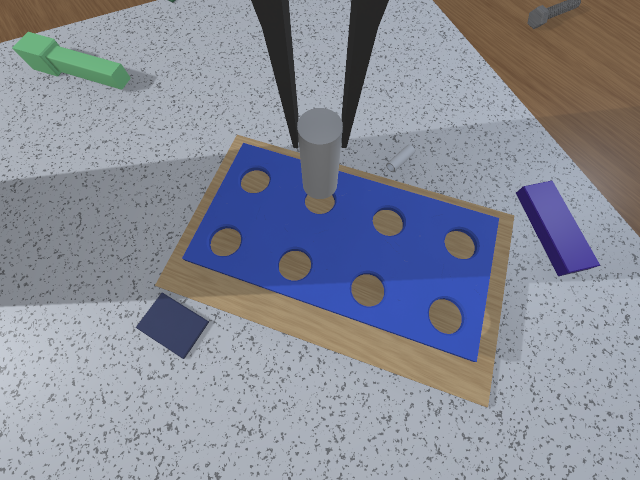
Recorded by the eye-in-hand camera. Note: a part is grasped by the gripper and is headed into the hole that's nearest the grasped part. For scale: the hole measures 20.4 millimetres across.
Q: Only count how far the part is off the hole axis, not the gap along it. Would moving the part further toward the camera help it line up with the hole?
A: No
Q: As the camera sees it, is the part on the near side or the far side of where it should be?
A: the near side
